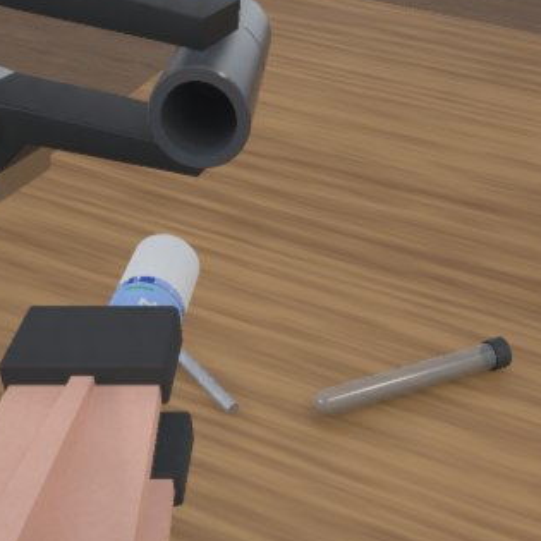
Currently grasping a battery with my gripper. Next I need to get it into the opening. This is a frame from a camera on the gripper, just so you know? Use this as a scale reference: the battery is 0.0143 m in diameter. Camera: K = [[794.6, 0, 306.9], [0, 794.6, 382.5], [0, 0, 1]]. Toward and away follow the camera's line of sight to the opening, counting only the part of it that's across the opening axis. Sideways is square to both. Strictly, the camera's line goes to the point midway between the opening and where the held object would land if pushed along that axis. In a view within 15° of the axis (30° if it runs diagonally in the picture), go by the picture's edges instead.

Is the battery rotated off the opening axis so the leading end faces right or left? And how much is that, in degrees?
right, 1.8°
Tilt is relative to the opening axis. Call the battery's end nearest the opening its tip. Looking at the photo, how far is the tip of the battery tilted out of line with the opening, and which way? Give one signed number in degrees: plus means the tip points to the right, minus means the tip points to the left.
1.8°
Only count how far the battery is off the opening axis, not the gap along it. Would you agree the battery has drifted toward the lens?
No
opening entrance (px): (198,119)
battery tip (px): (167,263)
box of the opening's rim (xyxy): [160, 80, 236, 156]
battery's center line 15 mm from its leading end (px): (152,299)
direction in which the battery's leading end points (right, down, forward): [0.06, -0.60, 0.80]
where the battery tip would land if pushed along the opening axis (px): (168,260)
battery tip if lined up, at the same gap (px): (198,121)
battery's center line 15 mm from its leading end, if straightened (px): (154,300)
